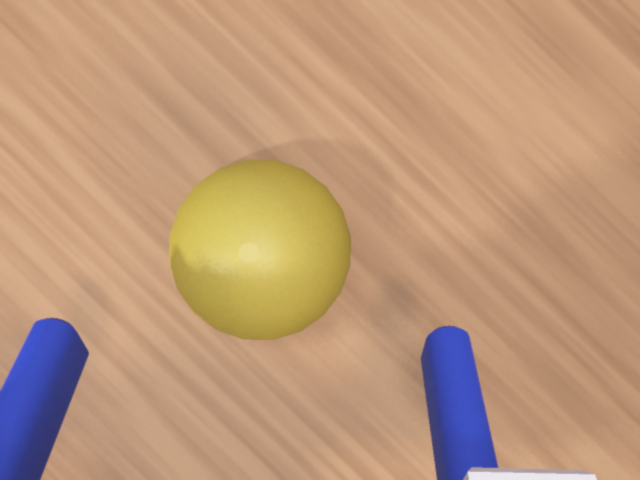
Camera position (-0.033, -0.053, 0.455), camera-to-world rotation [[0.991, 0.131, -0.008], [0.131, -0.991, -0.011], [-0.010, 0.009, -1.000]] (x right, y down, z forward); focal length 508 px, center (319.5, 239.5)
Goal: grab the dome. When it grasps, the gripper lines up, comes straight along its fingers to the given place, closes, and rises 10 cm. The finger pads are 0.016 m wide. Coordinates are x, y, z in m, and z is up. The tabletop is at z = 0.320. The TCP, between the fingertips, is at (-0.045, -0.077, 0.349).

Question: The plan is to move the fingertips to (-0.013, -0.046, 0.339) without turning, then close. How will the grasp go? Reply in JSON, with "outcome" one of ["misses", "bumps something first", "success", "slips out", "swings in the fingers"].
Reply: {"outcome": "bumps something first"}

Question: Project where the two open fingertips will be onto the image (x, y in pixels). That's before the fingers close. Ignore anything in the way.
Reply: (259, 213) and (570, 219)

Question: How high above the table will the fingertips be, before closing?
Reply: 0.019 m
